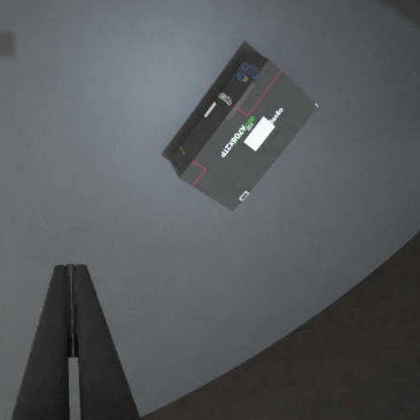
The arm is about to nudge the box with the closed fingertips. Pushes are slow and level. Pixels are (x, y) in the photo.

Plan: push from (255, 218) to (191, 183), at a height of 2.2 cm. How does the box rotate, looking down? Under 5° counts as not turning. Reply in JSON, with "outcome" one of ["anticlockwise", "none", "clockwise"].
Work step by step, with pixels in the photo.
In the photo, it goes mostly left.
The center of mass is at (244, 133). Projected to the push's height, it's at (248, 137).
The push's line passes below the center of mass.
Pushing left, below the center of mass, turns it clockwise.
Answer: {"outcome": "clockwise"}
